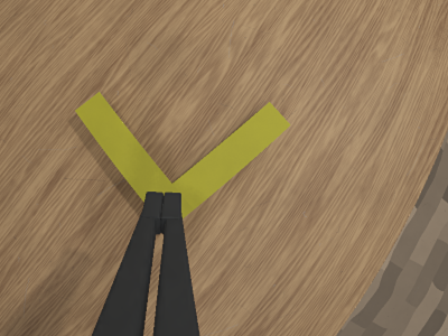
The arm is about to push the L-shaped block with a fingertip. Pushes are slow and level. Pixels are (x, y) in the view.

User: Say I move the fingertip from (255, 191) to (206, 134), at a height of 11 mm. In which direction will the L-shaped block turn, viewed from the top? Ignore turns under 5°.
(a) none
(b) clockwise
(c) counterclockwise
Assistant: c
